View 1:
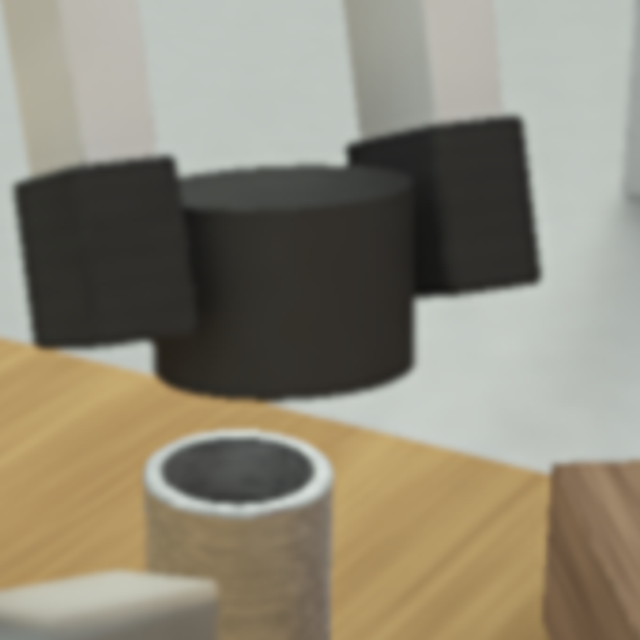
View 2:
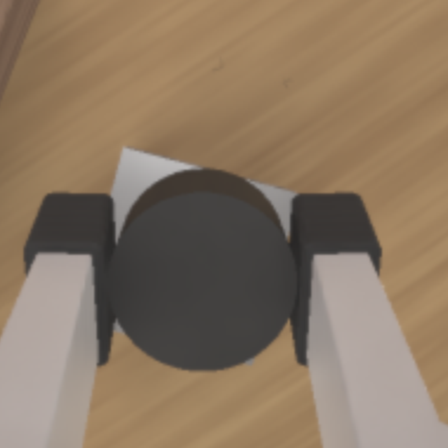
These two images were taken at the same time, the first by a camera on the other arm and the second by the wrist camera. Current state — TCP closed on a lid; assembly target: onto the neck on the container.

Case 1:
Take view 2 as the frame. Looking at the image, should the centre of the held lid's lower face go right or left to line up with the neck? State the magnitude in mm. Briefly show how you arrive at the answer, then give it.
Leading end at (202, 249), neck at (195, 307)
Gap along the axis ≈ 16.5 mm
Pushed straight on, it lands at (199, 237)
Its miss has a component of 3.5 px right
Scale that way ≈ 5.88 px/mm
Offset = 3.5 / 5.88 = 0.6 mm
Final answer: 0.6 mm left

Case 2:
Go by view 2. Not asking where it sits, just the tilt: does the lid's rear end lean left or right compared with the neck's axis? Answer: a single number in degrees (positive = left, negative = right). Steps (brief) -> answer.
Leading end at (202, 249)
10 mm back along its center line: (202, 268)
If it were straight, that would be at (205, 257)
The difference has a component of 2.5 px left
At about 7.14 px/mm, that's 2.5 / 7.14 = 0.4 mm
Its rear end leans asin(0.4 / 10) = 2° that way, so its leading end points right
Final answer: +2

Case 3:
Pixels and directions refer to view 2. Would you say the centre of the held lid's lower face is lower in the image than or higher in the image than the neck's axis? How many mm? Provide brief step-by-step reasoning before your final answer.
Leading end at (202, 249), neck at (195, 307)
Gap along the axis ≈ 16.5 mm
Pushed straight on, it lands at (199, 237)
Its miss has a component of 69.7 px up in the image
Scale that way ≈ 5.79 px/mm
Offset = 69.7 / 5.79 = 12.0 mm
Final answer: 12.0 mm higher

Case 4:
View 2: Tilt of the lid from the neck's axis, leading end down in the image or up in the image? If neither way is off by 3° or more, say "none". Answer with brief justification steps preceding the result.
Leading end at (202, 249)
10 mm back along its center line: (202, 268)
If it were straight, that would be at (205, 257)
The difference has a component of 10.8 px down in the image
At about 7.05 px/mm, that's 10.8 / 7.05 = 1.5 mm
Its rear end leans asin(1.5 / 10) = 9° that way, so its leading end points up in the image
Final answer: up
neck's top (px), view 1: (237, 469)
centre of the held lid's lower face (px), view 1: (283, 367)
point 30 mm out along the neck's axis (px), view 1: (235, 197)
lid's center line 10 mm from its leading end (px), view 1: (279, 265)
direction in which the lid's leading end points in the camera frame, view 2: [0.00, -0.13, 0.99]
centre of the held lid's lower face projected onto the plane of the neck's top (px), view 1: (283, 519)

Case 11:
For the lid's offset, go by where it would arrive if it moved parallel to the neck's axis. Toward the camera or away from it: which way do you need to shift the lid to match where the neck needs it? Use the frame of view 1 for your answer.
Away

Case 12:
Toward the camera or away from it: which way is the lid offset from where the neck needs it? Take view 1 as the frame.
Toward
